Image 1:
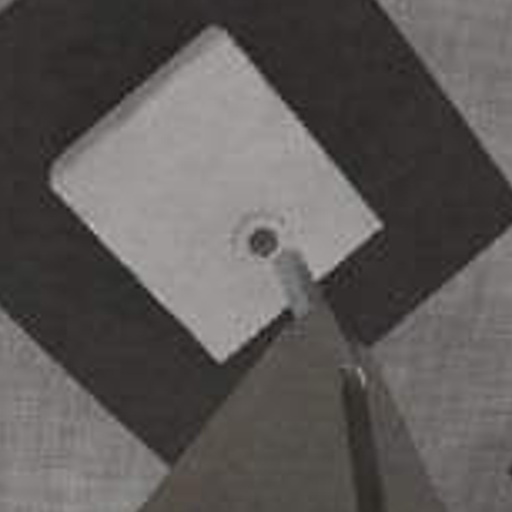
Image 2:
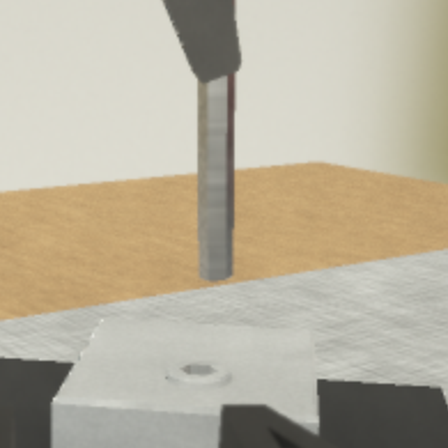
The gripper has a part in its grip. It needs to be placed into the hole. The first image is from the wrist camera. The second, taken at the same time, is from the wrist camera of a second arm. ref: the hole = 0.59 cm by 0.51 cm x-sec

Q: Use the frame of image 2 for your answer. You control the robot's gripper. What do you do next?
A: Tilt the part's rear end 3° to the right, pivoting on its tip. Roll it 8° clockwise, as seen from its rear end. Move the part 1.7 mm to the left. Then push it straight in.
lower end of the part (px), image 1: [288, 262]
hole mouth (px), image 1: [263, 242]
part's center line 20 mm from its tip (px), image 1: [311, 312]
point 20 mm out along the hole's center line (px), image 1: [286, 280]
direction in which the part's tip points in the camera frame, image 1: [-0.20, -0.33, 0.92]
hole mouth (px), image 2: [198, 369]
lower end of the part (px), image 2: [215, 277]
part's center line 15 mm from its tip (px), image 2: [216, 176]
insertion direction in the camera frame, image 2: [-0.01, 0.92, 0.40]
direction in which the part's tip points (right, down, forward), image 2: [0.05, 0.92, 0.39]
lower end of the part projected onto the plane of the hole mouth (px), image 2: [209, 370]
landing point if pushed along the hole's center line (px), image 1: [270, 236]
